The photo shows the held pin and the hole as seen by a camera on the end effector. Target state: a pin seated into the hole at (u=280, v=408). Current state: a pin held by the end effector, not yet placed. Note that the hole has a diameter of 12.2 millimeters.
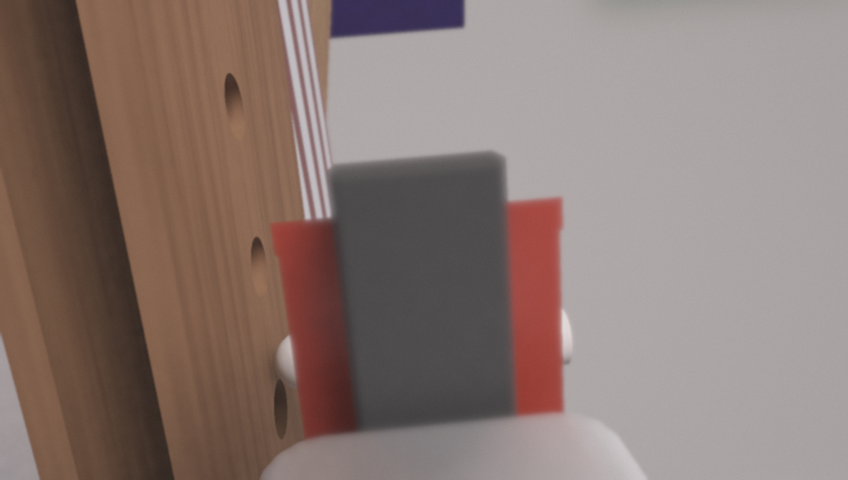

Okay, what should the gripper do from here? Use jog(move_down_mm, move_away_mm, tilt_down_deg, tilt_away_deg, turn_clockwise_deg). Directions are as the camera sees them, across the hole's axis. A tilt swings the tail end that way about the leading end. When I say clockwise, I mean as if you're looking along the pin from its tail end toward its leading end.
jog(9.1, 8.4, 0, -2, 0)

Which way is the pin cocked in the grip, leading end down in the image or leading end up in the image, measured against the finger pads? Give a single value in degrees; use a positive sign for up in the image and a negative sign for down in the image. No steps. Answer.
1

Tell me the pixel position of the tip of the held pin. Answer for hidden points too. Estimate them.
(275, 362)

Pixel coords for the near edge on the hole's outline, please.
(273, 410)

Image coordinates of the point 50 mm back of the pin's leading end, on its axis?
(524, 339)

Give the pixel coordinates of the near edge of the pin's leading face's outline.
(274, 362)

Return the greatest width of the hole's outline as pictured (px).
60 px

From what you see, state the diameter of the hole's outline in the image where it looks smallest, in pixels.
13 px

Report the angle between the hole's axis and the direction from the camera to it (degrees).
77°

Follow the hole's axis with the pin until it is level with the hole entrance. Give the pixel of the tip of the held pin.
(269, 363)

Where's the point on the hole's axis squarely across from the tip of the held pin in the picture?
(286, 408)
